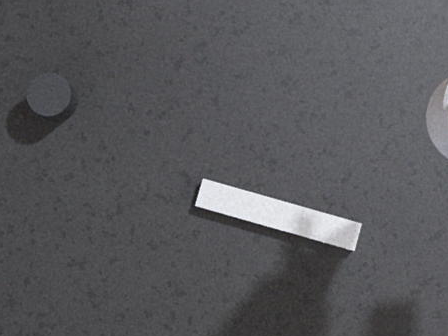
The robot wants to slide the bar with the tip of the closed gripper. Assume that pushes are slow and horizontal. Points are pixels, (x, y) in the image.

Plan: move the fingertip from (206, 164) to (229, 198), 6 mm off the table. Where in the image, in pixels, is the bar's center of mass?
(278, 214)

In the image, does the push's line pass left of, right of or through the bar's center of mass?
Left of it

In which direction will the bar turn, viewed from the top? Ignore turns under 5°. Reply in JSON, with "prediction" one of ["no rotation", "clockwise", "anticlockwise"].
{"prediction": "anticlockwise"}
